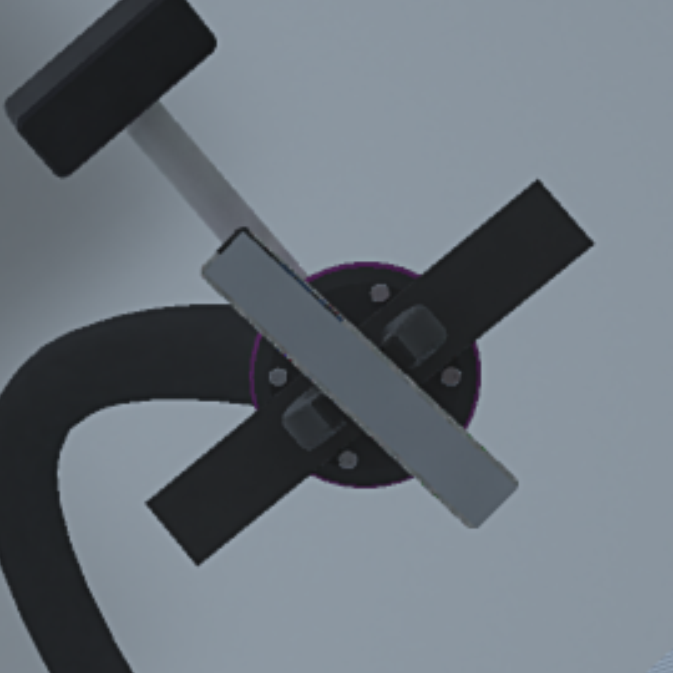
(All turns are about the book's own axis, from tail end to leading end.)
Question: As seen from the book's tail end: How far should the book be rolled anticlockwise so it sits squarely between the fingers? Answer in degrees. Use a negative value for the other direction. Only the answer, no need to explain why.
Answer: 6.5
